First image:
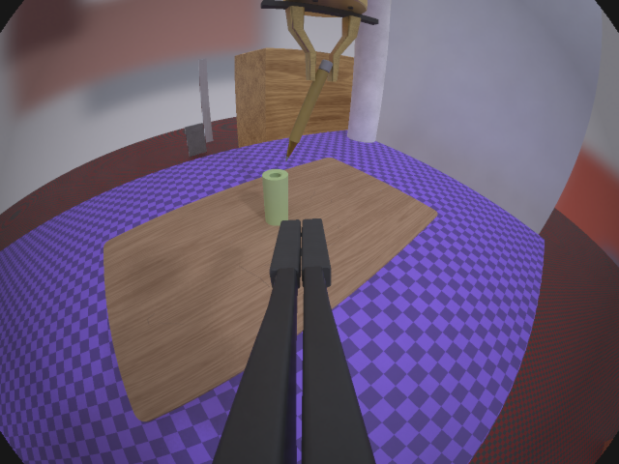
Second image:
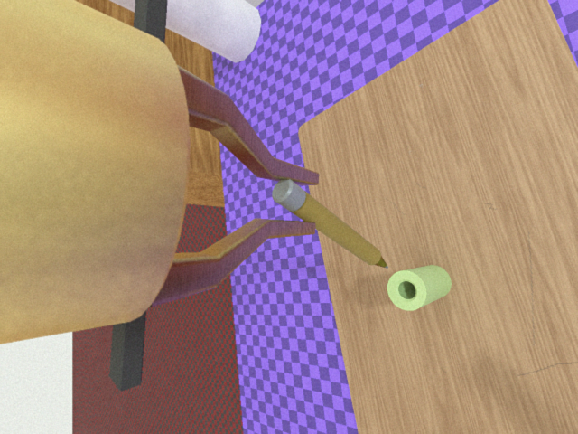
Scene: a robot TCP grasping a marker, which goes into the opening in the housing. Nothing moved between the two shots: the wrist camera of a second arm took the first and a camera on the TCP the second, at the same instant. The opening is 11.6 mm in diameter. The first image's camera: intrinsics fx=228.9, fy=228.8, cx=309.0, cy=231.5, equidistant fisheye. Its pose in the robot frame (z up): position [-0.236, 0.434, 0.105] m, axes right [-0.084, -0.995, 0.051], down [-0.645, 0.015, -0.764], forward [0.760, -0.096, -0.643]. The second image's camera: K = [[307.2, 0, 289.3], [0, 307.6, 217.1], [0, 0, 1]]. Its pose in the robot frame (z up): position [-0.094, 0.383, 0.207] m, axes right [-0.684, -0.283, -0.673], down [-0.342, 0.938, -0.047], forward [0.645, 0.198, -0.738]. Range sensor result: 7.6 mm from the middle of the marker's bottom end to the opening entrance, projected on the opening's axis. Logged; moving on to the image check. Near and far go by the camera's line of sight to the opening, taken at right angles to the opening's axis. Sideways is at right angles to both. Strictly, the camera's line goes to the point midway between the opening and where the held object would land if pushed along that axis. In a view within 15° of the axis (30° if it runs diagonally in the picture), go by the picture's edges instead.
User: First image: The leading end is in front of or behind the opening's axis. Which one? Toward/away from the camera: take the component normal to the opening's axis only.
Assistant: behind
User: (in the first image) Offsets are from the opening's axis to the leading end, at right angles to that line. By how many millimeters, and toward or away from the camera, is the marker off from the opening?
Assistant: 13.3 mm away from the camera.
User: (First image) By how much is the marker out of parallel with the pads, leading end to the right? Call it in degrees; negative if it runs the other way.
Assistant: -21.2
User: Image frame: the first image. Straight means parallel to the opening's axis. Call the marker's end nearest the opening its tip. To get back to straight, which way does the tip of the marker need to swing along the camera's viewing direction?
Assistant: Away from the camera
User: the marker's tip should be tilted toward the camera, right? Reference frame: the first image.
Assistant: no
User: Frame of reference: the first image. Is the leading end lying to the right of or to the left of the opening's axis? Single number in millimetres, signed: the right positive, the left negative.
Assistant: 10.7
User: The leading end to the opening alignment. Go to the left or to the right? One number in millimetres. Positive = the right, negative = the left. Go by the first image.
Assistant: -10.7
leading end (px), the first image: (285,161)
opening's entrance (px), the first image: (275,174)
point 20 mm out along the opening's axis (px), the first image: (274,155)
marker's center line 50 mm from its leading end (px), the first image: (304,115)
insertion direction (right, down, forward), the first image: [-0.05, 0.76, 0.64]
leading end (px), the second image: (387,267)
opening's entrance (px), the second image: (406,290)
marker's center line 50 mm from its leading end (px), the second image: (350,240)
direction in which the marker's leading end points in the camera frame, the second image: [0.62, 0.41, 0.67]
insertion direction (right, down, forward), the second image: [0.67, 0.05, 0.74]
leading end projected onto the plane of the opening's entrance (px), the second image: (392,266)
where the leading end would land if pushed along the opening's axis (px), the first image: (285,168)
